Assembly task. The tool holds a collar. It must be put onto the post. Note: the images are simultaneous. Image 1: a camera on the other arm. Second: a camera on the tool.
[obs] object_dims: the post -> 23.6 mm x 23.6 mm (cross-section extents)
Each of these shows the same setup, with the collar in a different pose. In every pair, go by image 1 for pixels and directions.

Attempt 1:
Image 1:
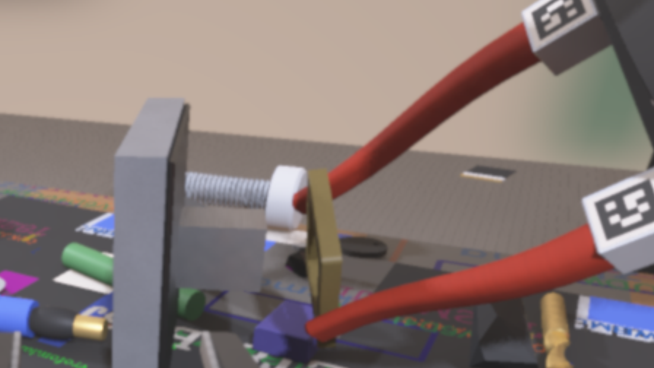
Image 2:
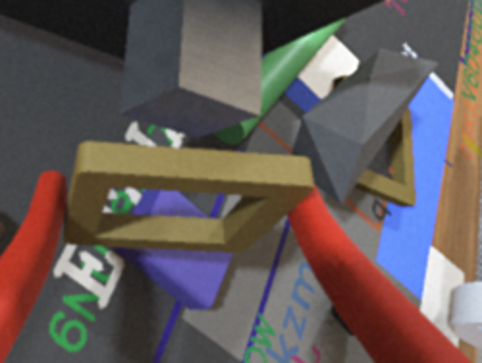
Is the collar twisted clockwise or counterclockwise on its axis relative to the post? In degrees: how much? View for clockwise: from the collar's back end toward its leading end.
counterclockwise, 25 deg
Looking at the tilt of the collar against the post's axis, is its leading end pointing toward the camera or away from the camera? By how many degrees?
away, 3 deg
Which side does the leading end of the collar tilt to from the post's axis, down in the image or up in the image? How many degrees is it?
down, 8 deg
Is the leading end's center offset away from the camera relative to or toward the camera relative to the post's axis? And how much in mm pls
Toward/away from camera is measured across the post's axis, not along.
away, 0.4 mm
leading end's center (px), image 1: (312, 260)
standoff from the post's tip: 18.1 mm

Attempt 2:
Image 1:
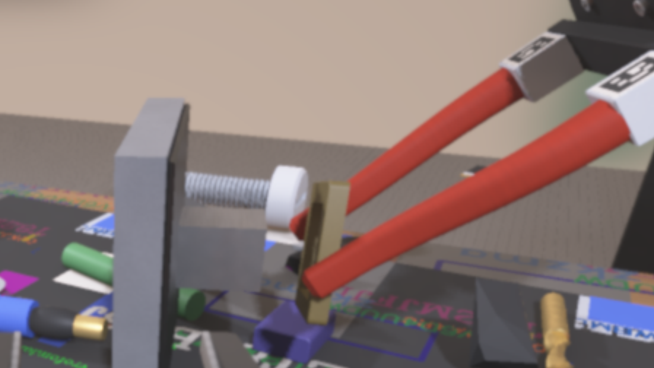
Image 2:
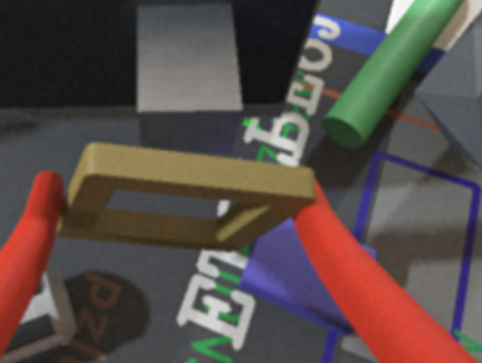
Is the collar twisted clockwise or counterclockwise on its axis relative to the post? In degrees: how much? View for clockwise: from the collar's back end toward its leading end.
clockwise, 15 deg
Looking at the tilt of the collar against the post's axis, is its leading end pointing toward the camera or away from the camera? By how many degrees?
away, 1 deg
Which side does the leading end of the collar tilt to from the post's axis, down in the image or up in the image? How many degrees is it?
up, 3 deg
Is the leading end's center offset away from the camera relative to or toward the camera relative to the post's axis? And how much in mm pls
toward, 4.9 mm
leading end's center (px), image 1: (310, 249)
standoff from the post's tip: 16.2 mm

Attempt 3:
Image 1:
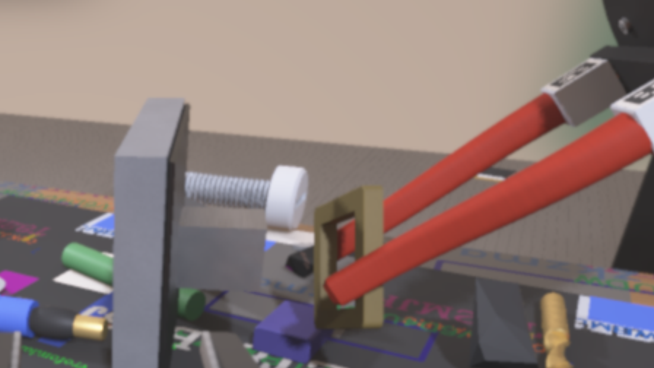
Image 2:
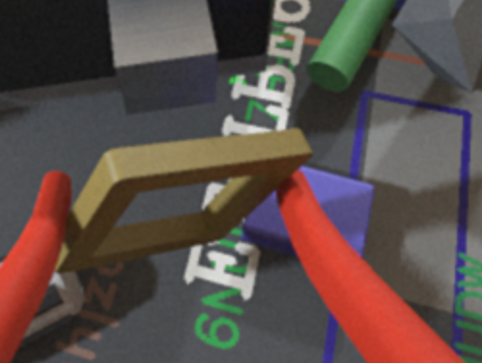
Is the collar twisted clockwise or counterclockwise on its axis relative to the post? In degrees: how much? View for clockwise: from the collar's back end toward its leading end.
clockwise, 26 deg
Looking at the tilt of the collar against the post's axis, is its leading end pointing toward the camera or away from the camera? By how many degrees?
toward, 11 deg
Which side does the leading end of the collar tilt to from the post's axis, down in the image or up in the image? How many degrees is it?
down, 4 deg
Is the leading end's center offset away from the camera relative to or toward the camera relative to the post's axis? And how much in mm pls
toward, 2.4 mm
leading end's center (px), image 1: (336, 263)
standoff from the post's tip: 26.0 mm
